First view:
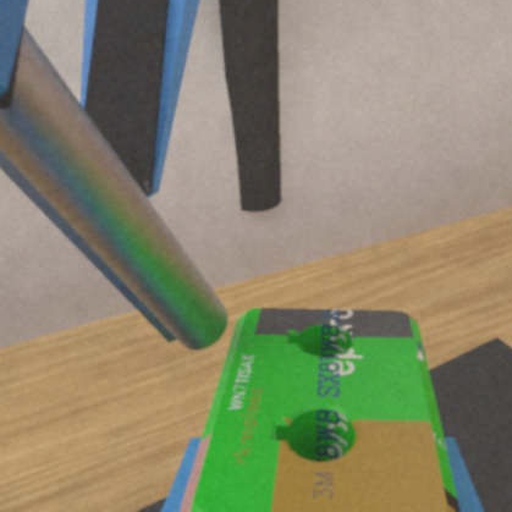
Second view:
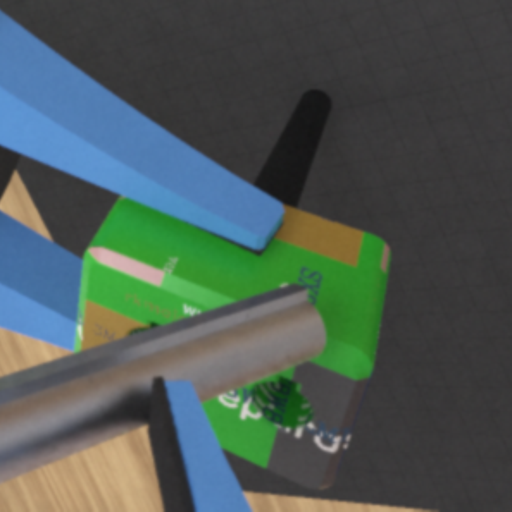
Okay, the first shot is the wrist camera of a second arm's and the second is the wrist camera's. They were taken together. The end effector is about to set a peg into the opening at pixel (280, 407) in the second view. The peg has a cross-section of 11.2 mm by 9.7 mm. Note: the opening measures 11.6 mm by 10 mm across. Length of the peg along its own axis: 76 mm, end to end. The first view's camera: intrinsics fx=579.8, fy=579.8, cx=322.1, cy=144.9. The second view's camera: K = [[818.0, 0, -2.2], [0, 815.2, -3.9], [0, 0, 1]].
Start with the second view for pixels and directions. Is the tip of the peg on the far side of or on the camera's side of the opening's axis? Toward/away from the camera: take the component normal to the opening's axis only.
Camera's side

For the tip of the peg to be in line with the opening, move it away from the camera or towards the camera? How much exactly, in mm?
22.0 mm away

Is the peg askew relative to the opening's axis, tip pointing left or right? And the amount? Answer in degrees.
32° right

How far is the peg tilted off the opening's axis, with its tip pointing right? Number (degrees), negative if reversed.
32

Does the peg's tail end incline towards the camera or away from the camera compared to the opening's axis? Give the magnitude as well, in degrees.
13° towards
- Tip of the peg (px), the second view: (298, 325)
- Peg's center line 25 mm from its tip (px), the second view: (177, 369)
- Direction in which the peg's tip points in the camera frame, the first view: [0.19, 0.65, 0.73]
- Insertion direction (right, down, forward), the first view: [-0.01, 0.96, 0.28]
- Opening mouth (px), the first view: (325, 337)
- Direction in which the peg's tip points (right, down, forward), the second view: [0.85, -0.03, 0.52]
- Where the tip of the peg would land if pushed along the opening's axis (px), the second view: (302, 312)
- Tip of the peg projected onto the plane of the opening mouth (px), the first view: (203, 337)
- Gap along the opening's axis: 2.8 mm

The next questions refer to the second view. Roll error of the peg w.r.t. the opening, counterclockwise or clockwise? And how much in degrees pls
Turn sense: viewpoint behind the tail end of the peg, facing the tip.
16° counterclockwise

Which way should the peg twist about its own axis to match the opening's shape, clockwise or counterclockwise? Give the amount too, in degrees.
16° clockwise
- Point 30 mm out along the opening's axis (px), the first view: (326, 181)
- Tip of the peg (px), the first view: (202, 323)
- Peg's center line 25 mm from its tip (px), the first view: (143, 251)

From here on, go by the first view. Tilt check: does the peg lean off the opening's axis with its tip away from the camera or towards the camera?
Away

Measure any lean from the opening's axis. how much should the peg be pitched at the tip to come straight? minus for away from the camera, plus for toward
+31°
